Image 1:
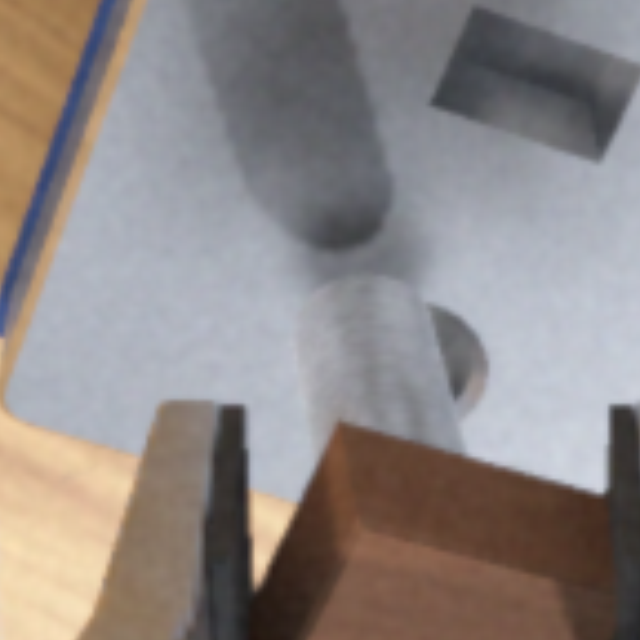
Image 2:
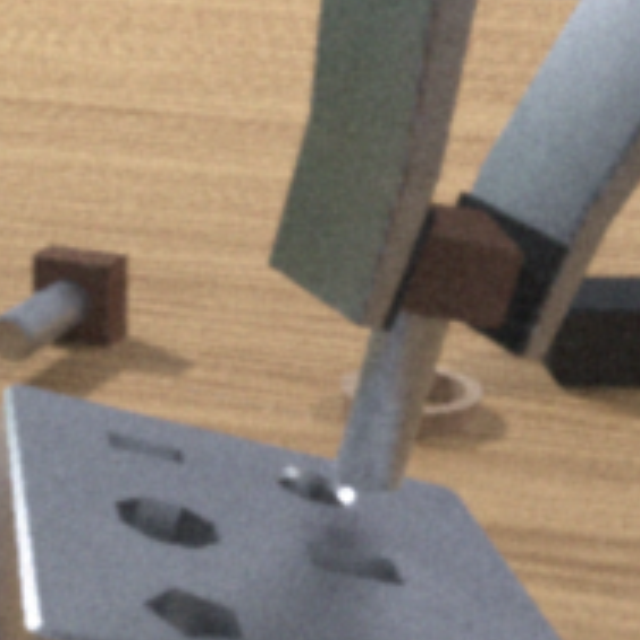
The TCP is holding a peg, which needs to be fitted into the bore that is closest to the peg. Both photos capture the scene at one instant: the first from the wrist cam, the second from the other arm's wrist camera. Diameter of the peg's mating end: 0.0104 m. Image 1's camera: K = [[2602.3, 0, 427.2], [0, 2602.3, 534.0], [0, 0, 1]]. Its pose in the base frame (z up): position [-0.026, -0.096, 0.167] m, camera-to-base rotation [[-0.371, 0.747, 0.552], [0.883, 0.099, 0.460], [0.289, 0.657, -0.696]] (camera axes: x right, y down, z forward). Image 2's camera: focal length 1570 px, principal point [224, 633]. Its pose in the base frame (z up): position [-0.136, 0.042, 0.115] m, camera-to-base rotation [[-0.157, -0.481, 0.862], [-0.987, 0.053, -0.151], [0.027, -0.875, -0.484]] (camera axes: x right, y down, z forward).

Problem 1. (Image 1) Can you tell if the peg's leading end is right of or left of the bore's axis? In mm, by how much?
3.1 mm left
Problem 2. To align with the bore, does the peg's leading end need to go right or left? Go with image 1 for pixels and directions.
Right
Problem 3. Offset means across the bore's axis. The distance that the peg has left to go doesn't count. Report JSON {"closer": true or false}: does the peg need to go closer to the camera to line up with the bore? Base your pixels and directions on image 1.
{"closer": false}
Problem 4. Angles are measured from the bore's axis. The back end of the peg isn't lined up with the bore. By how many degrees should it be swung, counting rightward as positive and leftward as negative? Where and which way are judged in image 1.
-6°
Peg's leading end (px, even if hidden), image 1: [360, 327]
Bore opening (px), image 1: [404, 372]
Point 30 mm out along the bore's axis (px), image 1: [415, 620]
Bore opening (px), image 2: [313, 487]
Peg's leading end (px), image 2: [365, 483]
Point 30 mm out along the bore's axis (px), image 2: [382, 298]
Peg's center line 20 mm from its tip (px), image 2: [401, 356]
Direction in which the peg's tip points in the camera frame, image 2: [-0.21, 0.85, 0.48]
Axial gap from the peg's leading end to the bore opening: 4.2 mm
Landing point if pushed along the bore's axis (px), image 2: [356, 509]
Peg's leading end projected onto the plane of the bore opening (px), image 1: [359, 296]
